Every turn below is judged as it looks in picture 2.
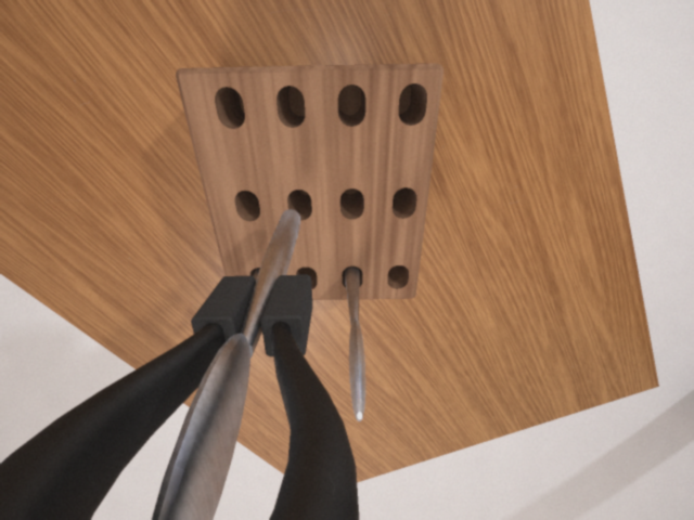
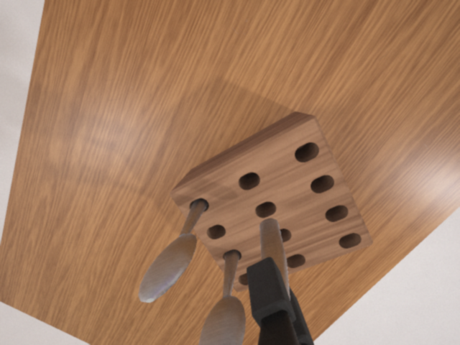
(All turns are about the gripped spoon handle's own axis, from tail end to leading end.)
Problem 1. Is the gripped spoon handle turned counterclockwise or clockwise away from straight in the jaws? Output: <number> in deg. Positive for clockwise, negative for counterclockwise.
8
